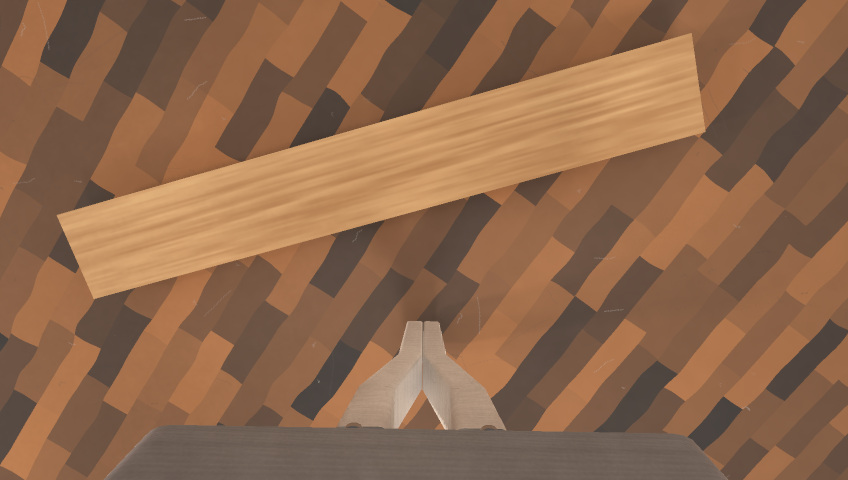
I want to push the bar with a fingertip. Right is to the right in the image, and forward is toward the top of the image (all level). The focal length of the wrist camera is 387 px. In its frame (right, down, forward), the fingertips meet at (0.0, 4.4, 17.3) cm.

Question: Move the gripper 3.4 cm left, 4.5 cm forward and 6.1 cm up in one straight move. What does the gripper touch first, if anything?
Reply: Nothing
